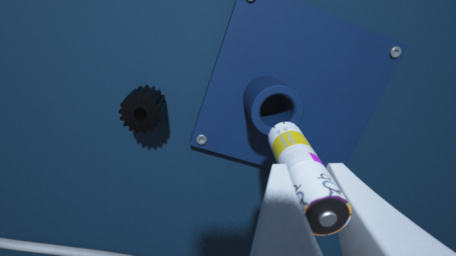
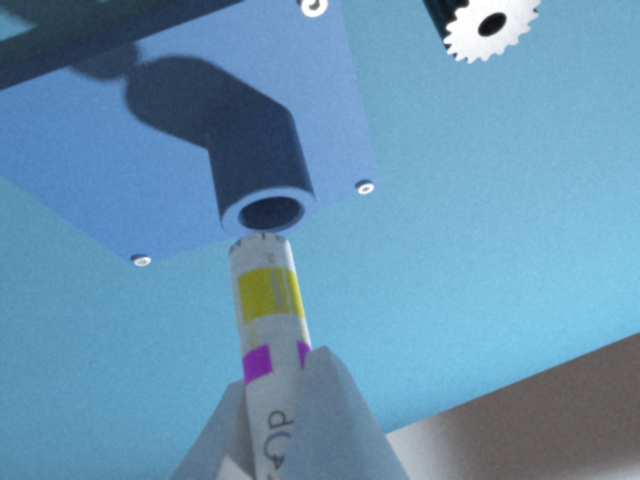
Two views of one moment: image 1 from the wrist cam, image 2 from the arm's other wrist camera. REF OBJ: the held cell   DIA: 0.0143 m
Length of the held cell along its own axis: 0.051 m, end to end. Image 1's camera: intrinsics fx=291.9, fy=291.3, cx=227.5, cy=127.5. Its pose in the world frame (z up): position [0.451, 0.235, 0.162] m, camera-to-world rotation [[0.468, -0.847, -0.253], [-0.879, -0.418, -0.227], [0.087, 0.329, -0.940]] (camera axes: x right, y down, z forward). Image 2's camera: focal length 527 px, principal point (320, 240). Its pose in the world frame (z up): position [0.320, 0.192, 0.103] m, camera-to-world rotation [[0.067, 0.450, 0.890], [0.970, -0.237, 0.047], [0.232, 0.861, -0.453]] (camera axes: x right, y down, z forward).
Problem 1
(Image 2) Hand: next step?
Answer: Tilt the held cell's tail end 6 degrees away from the camera, pivoting on its leading end. Shift the held cell 4 mm right and 6 mm away from the camera. Then slide it straight in.
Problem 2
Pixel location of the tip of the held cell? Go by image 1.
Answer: (284, 136)
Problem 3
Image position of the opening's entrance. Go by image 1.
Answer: (277, 112)
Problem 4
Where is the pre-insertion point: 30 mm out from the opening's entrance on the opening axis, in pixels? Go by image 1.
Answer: (298, 134)
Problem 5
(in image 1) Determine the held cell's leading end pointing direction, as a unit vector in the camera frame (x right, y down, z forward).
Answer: [-0.06, -0.42, 0.91]
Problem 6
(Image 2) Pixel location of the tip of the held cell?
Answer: (258, 249)
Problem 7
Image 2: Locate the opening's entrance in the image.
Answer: (270, 216)
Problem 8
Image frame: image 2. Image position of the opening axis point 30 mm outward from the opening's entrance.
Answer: (295, 328)
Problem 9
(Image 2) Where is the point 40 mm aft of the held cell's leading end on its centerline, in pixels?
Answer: (288, 425)
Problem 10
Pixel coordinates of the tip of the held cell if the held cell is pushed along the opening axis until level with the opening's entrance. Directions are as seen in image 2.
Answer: (250, 207)
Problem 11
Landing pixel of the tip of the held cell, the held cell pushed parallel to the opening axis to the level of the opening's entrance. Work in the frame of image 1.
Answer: (277, 127)
